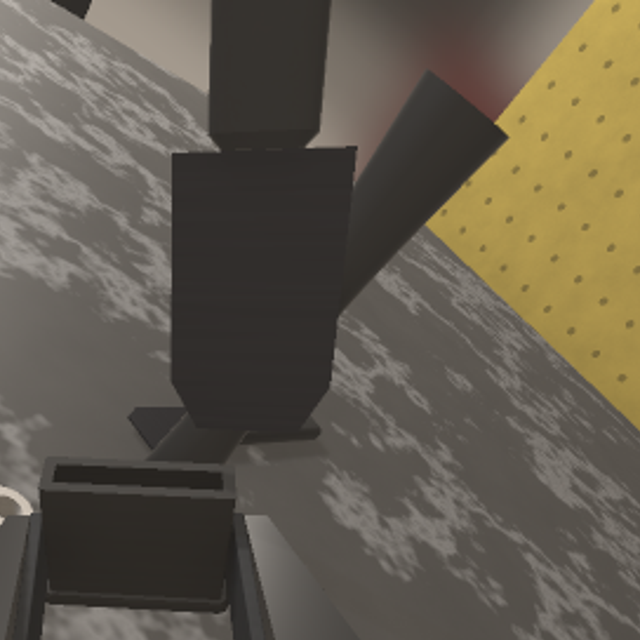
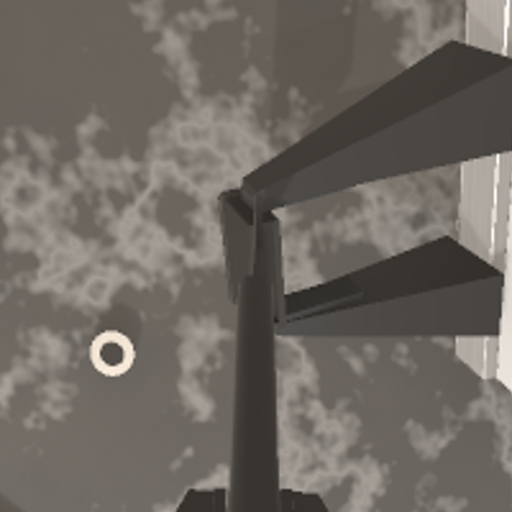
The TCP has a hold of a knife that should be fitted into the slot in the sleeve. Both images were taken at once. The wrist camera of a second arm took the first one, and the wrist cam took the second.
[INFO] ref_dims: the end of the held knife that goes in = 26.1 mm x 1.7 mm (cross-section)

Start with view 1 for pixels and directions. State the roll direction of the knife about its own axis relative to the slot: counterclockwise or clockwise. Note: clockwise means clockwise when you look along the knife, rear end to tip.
clockwise

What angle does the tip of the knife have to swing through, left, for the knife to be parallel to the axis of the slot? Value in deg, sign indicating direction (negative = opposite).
3.4

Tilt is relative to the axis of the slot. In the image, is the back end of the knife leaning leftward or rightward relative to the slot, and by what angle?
Leftward, 3.4°

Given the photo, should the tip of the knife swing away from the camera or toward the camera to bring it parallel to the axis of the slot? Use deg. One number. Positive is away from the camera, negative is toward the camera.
17.9

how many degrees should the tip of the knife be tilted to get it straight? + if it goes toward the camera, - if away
-17.9°

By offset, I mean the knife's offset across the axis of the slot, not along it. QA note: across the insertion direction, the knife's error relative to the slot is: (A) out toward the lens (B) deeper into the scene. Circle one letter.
B

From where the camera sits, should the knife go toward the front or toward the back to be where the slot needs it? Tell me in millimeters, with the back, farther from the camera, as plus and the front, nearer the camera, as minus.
-5.9 mm

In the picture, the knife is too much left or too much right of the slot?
Too much right

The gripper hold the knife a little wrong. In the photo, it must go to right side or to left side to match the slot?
Left side
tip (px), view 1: (246, 429)
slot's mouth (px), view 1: (138, 476)
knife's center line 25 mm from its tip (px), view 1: (255, 271)
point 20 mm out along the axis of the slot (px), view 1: (139, 374)
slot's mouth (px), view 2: (268, 279)
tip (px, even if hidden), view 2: (254, 230)
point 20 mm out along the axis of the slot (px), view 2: (290, 305)
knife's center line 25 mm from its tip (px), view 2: (254, 271)
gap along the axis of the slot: 7.2 mm
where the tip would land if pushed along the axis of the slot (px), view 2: (247, 221)
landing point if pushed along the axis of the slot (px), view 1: (241, 463)
